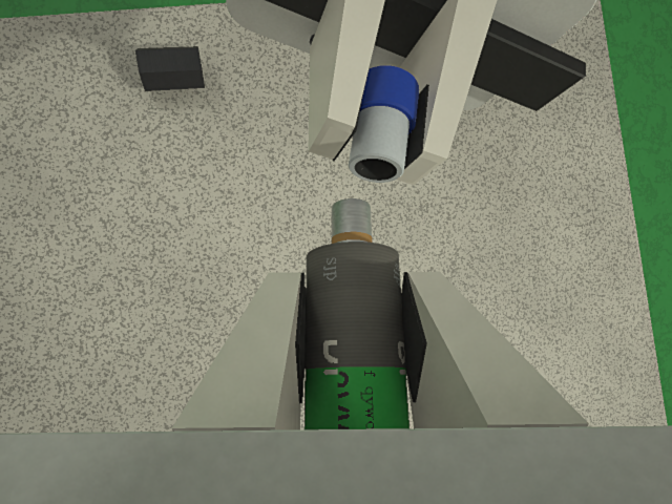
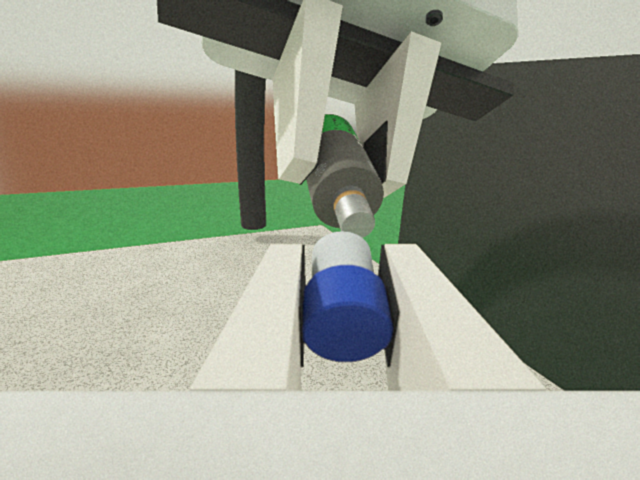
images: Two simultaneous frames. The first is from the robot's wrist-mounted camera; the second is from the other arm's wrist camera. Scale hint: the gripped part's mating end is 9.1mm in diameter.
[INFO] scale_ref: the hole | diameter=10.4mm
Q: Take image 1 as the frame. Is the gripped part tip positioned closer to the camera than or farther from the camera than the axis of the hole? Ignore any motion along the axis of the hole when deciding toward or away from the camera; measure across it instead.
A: Closer
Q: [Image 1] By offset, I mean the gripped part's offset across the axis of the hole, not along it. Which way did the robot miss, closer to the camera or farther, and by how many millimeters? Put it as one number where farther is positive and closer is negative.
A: -2.0 mm
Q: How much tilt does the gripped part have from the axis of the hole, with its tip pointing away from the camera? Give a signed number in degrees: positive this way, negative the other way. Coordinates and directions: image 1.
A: 1
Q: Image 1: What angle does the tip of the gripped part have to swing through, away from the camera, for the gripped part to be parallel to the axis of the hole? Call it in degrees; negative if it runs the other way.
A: -1
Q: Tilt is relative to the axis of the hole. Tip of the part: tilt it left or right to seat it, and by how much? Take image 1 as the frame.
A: Right by 9°
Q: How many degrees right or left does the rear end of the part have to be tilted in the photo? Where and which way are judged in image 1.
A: 9° left.
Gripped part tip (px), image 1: (350, 206)
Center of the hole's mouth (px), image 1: (375, 169)
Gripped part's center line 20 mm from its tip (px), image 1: (353, 292)
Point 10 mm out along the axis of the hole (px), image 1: (370, 207)
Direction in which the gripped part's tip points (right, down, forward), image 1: [-0.01, -0.95, 0.31]
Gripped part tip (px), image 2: (358, 225)
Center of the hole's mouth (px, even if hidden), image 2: (341, 254)
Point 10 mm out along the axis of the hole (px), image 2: (339, 230)
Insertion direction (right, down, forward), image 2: [0.00, 0.59, -0.81]
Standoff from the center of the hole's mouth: 11.4 mm
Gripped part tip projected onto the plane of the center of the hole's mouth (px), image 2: (362, 253)
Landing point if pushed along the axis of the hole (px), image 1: (357, 163)
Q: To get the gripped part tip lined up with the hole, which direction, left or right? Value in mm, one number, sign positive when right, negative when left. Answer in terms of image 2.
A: -4.9
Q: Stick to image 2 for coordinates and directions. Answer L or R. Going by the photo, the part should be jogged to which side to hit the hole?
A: L
